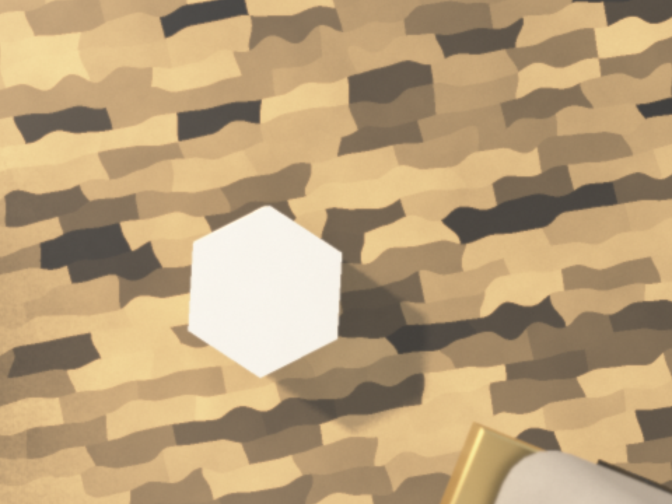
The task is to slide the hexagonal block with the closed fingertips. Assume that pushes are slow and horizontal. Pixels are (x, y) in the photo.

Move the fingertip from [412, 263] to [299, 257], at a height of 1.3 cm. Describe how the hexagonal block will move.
It slides, and turns counterclockwise by about 15° (seen from above).

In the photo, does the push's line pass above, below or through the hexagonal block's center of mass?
Above it
